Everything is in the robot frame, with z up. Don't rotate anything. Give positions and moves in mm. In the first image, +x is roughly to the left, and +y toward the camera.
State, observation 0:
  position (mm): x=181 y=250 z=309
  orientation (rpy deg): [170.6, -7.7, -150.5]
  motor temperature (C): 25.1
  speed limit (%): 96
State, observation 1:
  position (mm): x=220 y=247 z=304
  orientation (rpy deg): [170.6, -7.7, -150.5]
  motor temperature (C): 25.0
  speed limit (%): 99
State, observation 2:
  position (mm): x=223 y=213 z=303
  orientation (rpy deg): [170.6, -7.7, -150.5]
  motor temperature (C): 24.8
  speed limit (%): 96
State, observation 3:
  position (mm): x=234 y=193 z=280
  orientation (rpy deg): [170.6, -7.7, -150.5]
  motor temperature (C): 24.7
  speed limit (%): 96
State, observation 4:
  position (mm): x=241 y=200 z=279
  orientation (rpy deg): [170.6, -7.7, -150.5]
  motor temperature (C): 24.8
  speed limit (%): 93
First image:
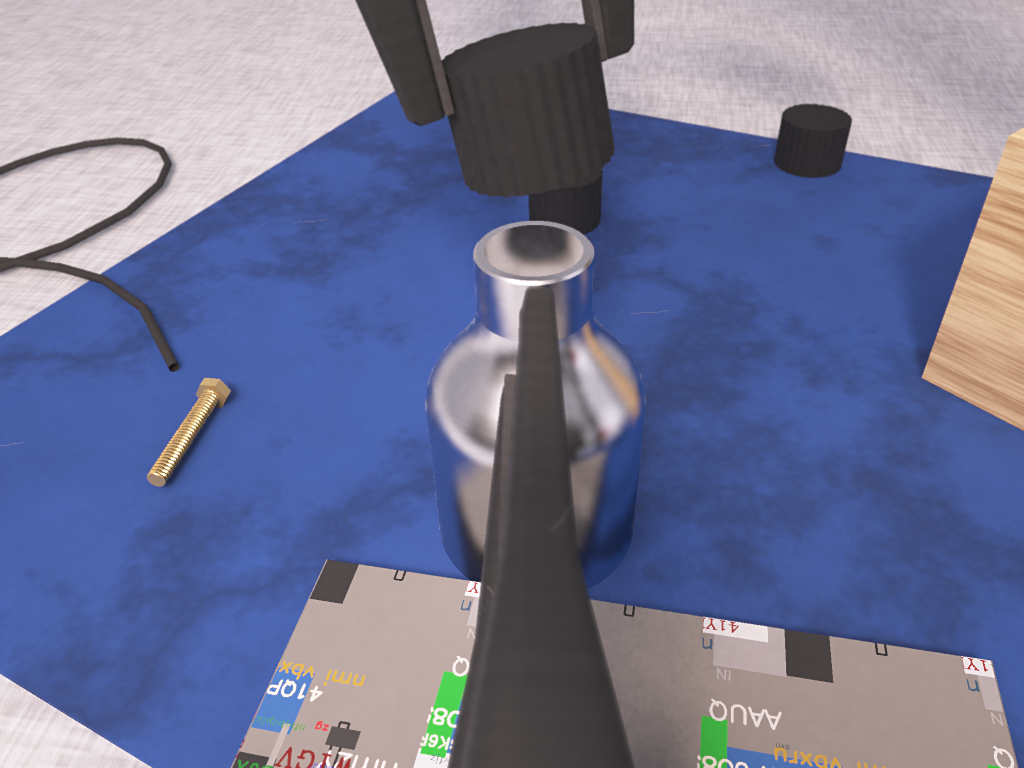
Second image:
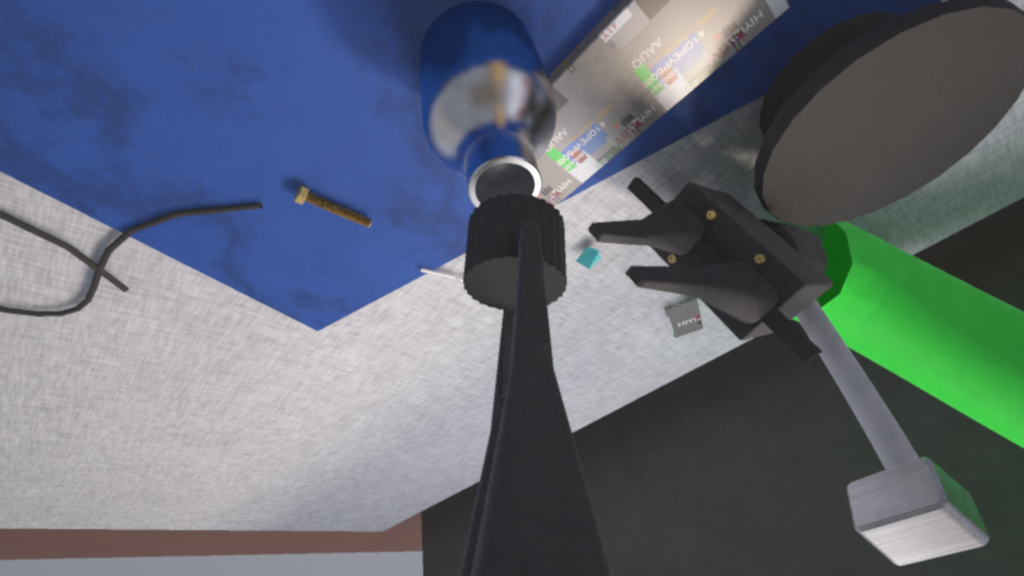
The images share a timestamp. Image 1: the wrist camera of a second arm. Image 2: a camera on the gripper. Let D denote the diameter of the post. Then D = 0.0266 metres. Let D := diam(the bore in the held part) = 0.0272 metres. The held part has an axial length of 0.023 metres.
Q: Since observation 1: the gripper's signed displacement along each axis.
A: x=21 y=-47 z=-25
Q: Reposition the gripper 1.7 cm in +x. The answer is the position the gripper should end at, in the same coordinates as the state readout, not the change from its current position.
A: x=258 y=200 z=279
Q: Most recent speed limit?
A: 93%
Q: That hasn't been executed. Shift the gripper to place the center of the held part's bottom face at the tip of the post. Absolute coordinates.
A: x=242 y=200 z=259
